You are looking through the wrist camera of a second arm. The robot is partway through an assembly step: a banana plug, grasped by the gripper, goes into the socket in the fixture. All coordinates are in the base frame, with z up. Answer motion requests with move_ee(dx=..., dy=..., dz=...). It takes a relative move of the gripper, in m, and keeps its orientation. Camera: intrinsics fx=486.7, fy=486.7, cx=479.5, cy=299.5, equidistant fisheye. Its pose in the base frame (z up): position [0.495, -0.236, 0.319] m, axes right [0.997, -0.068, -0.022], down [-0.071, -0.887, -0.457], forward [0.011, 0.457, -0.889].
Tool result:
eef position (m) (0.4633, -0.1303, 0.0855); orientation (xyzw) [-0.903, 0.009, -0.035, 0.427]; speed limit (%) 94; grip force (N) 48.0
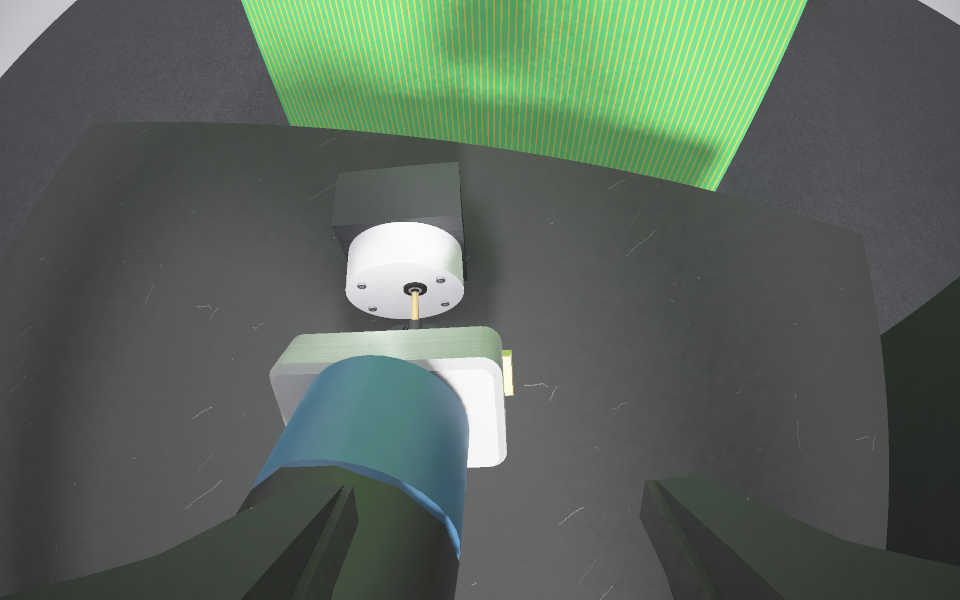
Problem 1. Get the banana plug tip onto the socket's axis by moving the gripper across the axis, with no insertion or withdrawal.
move_ee(dx=0.0000, dy=0.0000, dz=-0.0006)
